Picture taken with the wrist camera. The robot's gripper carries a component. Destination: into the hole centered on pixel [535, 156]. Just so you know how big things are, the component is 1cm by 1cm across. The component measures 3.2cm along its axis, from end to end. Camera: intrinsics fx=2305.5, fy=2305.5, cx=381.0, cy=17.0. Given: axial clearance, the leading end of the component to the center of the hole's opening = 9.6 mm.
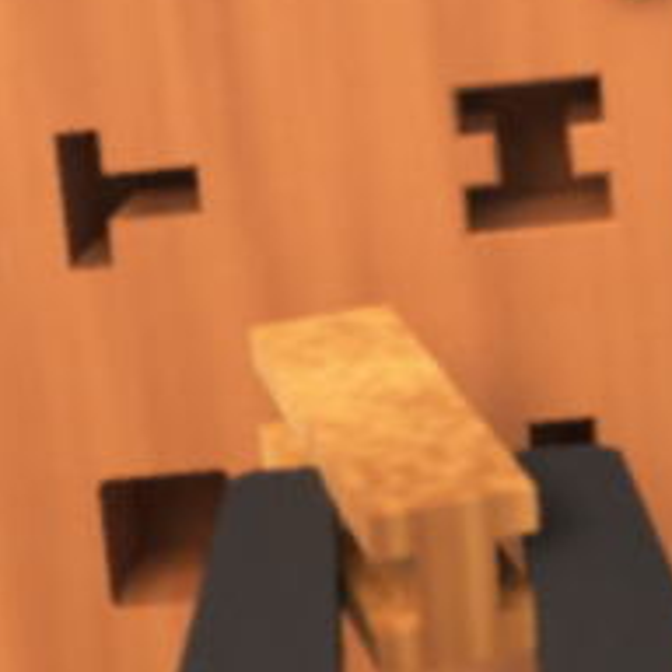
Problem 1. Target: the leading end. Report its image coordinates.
[325, 383]
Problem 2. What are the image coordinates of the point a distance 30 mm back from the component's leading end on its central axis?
[447, 567]
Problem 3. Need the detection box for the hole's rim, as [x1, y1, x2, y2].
[457, 78, 613, 233]
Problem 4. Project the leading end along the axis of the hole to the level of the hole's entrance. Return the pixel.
[334, 351]
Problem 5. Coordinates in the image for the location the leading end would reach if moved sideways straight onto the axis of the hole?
[538, 176]
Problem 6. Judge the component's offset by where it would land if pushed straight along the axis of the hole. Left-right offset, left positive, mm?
14.9 mm
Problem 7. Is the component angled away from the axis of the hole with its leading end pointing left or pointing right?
left
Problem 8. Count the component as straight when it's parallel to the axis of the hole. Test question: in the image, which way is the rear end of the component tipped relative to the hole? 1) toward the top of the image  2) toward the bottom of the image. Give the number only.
2
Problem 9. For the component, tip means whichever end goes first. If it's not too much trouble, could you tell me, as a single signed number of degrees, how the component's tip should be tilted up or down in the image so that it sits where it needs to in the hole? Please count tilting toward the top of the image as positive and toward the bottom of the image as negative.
-7.1°
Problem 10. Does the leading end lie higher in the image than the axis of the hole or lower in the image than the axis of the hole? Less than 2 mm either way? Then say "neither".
lower
